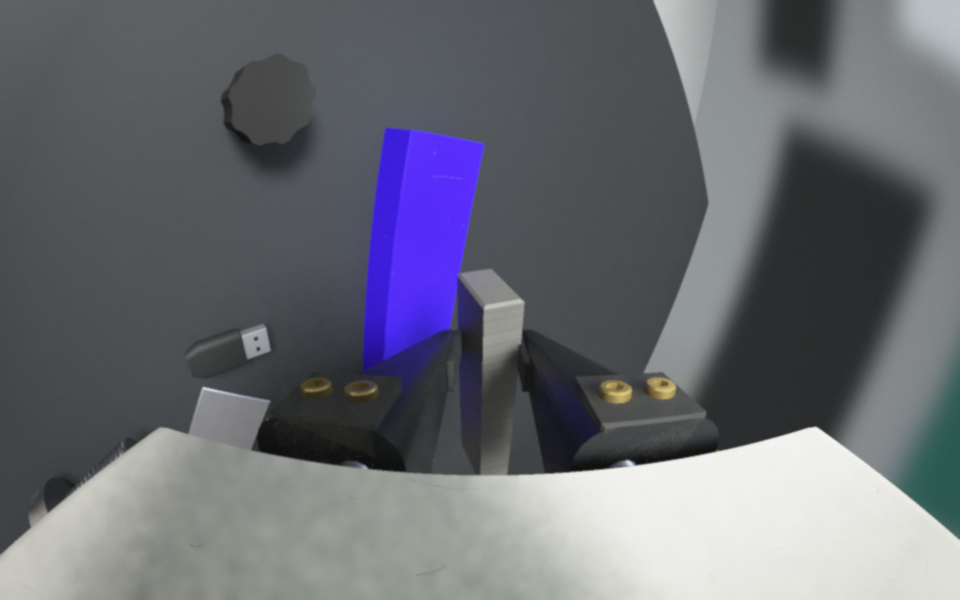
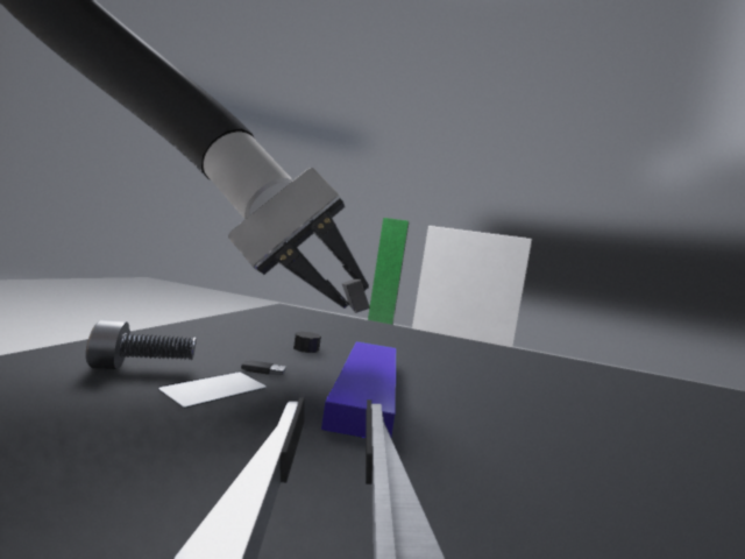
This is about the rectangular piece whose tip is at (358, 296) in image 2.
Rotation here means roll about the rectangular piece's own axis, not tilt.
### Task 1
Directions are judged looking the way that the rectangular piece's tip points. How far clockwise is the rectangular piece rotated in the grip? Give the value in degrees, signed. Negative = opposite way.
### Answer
-22
